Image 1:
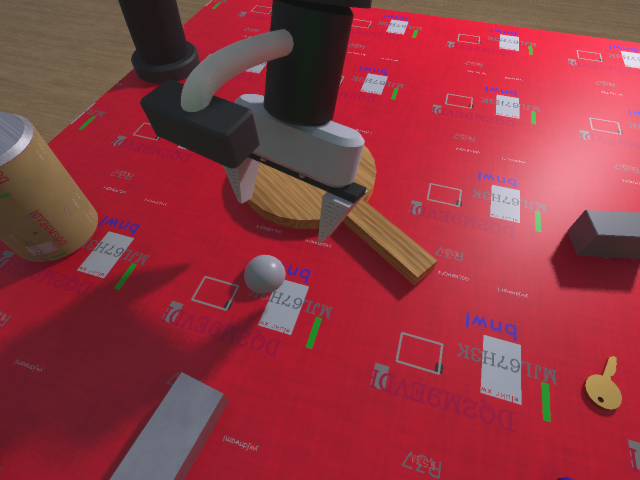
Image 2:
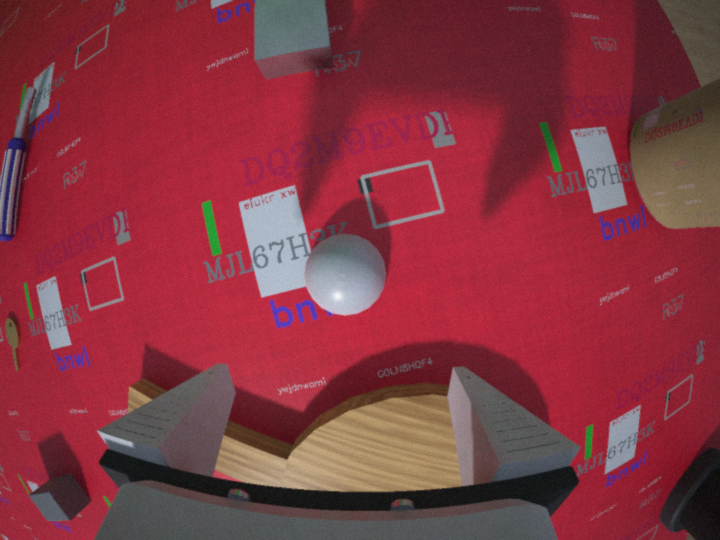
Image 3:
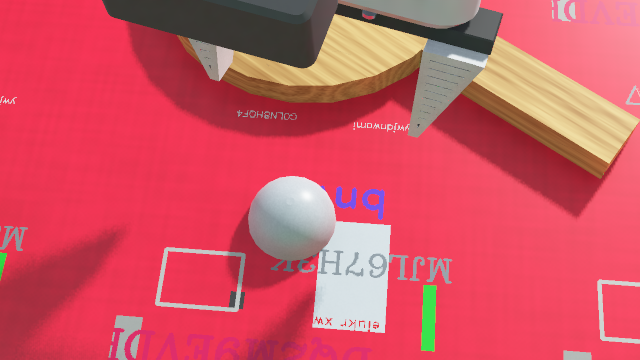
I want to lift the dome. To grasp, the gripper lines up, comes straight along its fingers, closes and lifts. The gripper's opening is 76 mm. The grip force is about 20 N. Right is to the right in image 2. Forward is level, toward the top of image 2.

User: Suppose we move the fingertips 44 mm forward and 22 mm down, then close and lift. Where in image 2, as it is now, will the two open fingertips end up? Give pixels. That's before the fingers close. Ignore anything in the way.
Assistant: (248, 253) and (441, 252)

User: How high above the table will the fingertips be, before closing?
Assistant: 21 mm

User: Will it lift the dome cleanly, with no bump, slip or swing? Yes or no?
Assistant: No
